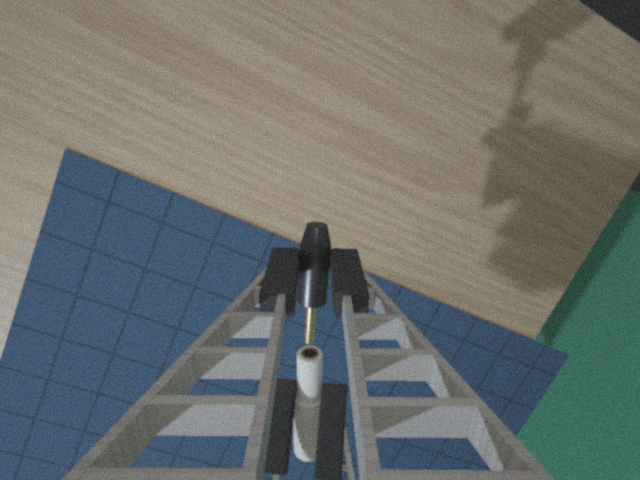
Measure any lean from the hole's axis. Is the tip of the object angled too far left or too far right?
Too far left
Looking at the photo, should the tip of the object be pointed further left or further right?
It should be pointed further right.
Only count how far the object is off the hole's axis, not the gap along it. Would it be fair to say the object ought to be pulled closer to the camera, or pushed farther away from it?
pulled
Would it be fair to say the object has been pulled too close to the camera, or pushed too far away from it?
pushed
